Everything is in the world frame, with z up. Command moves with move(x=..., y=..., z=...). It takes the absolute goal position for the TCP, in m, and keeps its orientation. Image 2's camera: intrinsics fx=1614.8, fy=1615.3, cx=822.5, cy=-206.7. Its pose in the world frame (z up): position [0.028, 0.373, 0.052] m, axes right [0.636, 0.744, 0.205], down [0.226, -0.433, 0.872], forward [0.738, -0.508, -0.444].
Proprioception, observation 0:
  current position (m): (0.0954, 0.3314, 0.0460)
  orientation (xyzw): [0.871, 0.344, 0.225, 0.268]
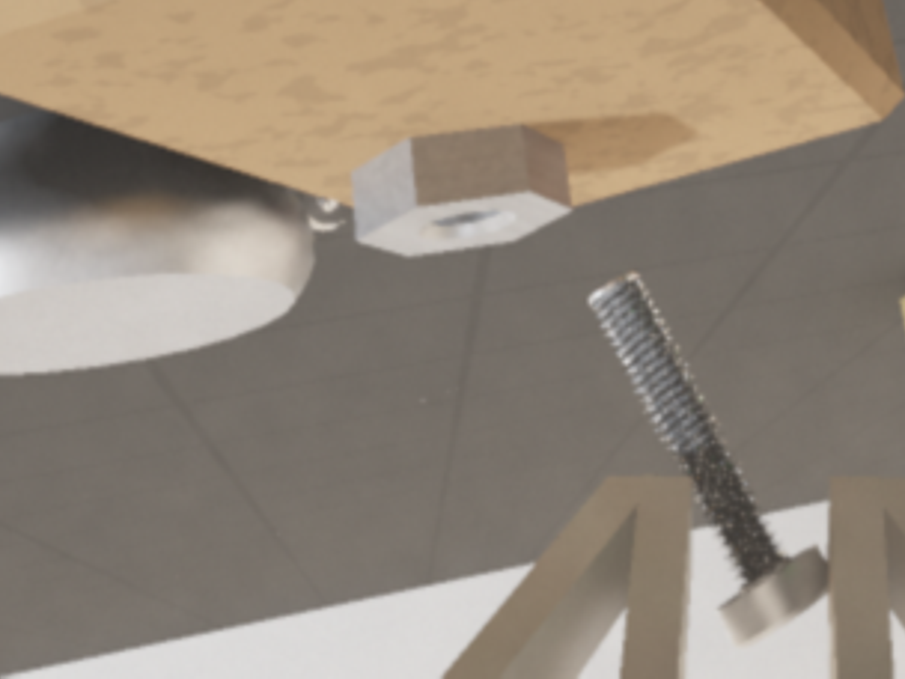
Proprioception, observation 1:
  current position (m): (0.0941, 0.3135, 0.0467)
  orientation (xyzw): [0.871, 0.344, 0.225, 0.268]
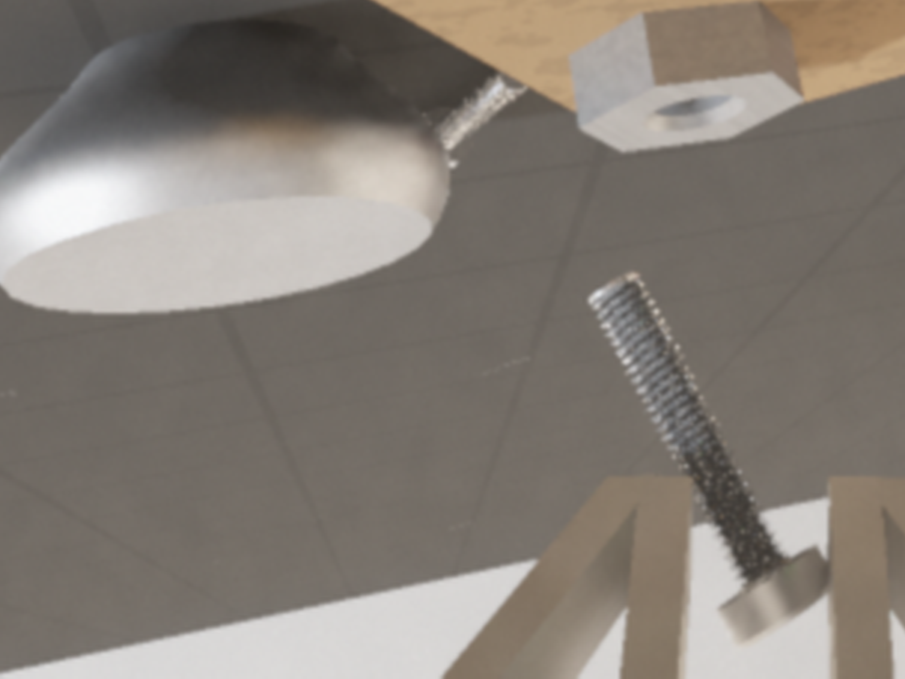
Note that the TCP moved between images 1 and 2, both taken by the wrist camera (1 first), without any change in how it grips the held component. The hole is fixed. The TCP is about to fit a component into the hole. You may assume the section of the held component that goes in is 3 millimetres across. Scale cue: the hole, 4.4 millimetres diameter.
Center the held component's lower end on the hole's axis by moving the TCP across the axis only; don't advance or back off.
move(x=0.0975, y=0.3180, z=0.0467)

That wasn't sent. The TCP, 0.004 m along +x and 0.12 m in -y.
move(x=0.0981, y=0.1935, z=0.0467)
